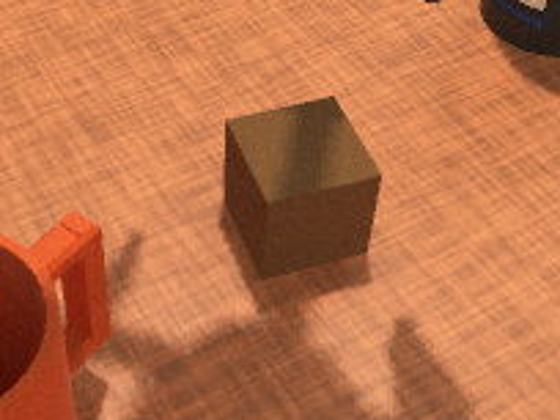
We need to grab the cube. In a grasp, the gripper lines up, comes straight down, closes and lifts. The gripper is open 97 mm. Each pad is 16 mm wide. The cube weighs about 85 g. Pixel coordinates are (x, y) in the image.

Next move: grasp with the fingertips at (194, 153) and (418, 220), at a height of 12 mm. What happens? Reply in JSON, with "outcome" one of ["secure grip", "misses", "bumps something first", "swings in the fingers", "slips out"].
{"outcome": "secure grip"}
